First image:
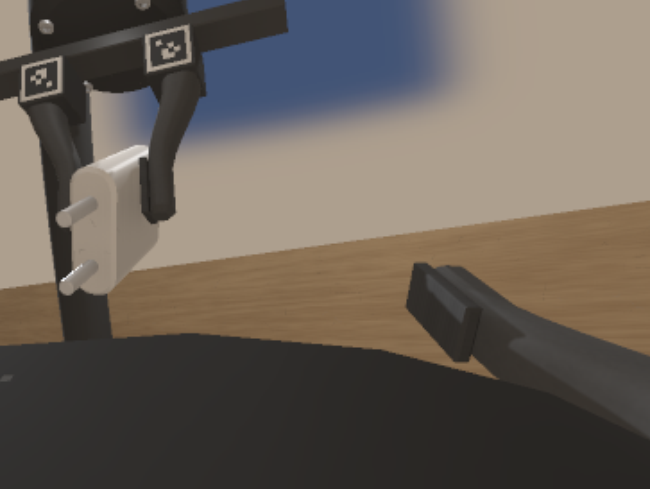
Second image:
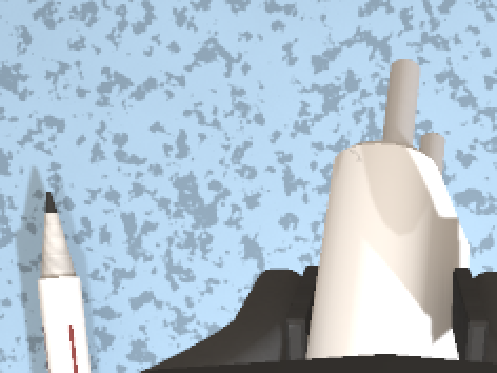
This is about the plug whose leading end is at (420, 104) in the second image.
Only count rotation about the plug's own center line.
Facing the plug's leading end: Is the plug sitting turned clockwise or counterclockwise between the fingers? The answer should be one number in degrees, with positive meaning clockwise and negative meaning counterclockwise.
16.5
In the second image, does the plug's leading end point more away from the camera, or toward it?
Away
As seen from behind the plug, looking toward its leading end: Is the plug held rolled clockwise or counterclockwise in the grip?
Counterclockwise
